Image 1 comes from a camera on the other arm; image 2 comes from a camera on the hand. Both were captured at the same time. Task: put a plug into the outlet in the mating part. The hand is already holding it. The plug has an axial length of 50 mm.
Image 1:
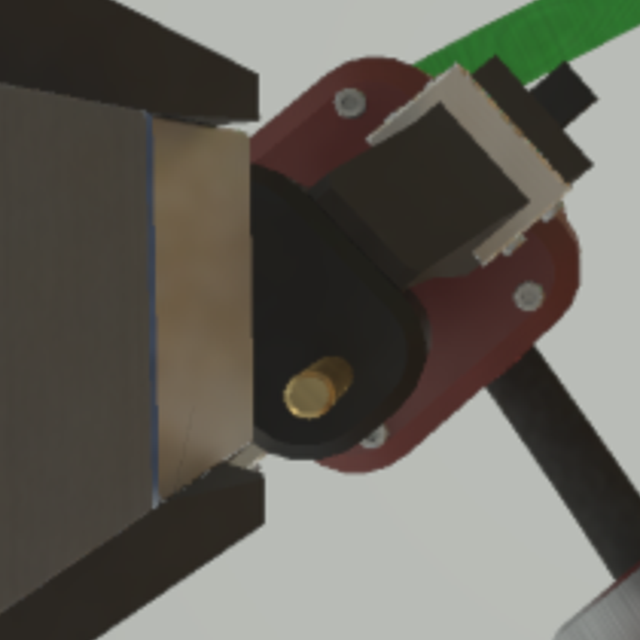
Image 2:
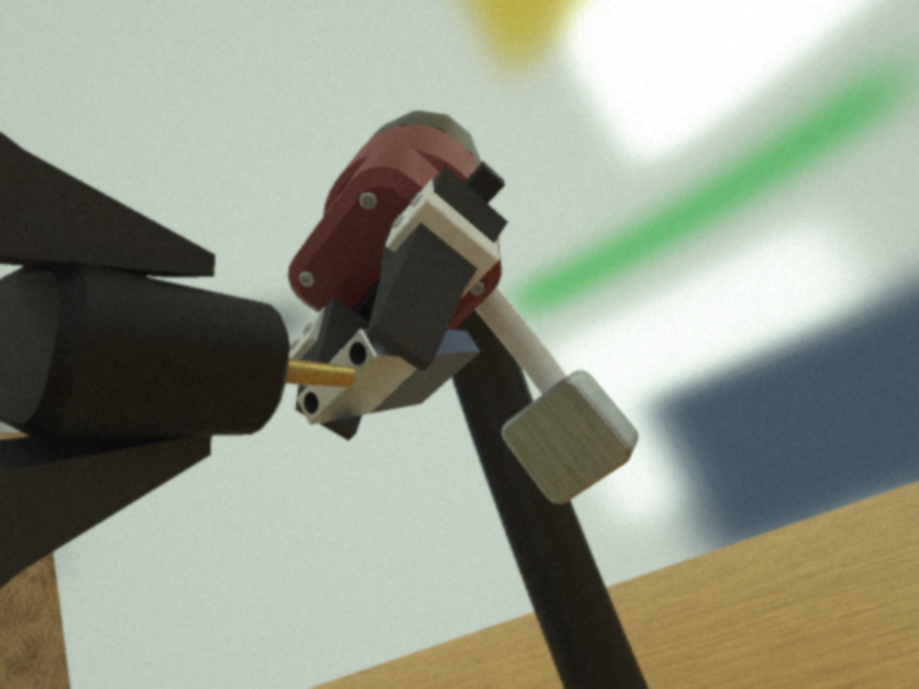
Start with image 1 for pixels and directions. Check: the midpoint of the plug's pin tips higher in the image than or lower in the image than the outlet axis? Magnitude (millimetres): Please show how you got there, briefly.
Leading end at (235, 320), outlet at (204, 288)
Gap along the axis ≈ 6.8 mm
Pushed straight in, it lands at (207, 329)
Its miss has a component of 40.9 px down in the image
Scale that way ≈ 11.74 px/mm
Offset = 40.9 / 11.74 = 3.5 mm
Answer: 3.5 mm lower
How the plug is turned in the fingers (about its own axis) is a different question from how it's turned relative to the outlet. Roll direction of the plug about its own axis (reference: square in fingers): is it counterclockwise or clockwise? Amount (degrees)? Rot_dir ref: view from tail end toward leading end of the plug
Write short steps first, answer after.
Across its leading end, its midline runs from (142, 226) to (325, 411)
Square in the fingers, that would run from (142, 226) to (325, 411)
So it's rolled about 0°
Answer: 0 deg
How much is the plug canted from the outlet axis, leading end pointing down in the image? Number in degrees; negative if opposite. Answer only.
-1
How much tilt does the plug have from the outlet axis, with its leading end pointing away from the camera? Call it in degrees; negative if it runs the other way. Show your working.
Leading end at (235, 320)
30 mm back along its center line: (286, 308)
If it were straight, that would be at (321, 292)
The difference has a component of 37.9 px farther from the camera
At about 8.8 px/mm, that's 37.9 / 8.8 = 4.3 mm
Its tail end leans asin(4.3 / 30) = 8° that way, so its leading end points closer to the camera
Answer: -8
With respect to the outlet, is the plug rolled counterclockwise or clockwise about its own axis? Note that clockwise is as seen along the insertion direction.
Clockwise
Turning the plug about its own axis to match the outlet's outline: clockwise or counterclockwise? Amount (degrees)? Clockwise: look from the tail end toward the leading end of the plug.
41 deg counterclockwise
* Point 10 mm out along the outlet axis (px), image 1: (243, 279)
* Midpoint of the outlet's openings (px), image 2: (333, 379)
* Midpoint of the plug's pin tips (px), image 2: (318, 372)
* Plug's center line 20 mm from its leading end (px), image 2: (228, 363)
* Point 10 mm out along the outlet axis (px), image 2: (297, 382)
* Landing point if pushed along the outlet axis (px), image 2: (342, 370)
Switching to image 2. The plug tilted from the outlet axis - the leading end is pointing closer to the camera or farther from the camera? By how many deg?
1 deg closer
